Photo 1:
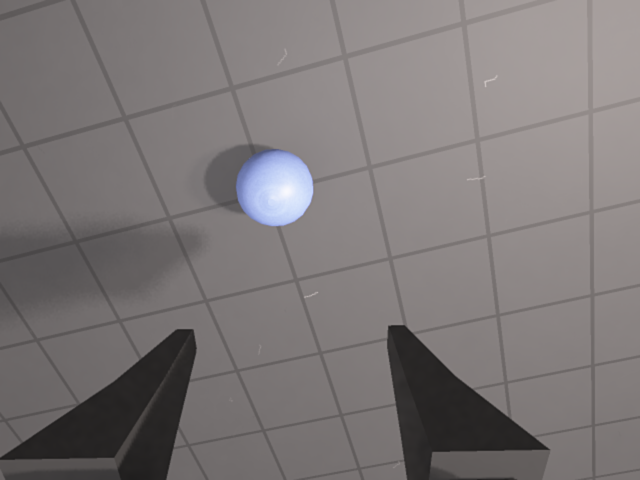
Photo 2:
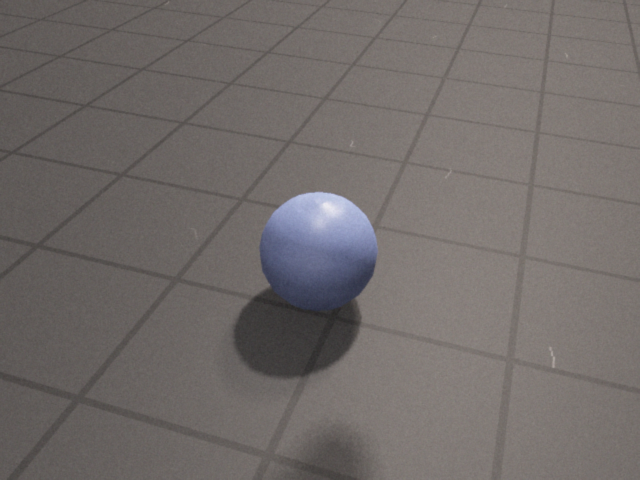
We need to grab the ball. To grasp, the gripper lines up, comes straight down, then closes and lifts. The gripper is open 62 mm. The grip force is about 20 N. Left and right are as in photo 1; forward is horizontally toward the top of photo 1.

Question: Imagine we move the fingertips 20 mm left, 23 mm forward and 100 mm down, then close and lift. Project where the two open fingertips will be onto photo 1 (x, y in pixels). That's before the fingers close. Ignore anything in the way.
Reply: (194, 171) and (321, 168)

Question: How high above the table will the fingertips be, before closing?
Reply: 11 mm

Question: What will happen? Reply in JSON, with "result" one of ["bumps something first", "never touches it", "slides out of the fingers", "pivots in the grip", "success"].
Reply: {"result": "success"}

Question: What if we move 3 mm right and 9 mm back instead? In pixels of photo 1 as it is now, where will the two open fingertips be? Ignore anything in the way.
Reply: (206, 359) and (393, 356)

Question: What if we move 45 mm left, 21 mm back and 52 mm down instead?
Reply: (125, 302) and (267, 299)
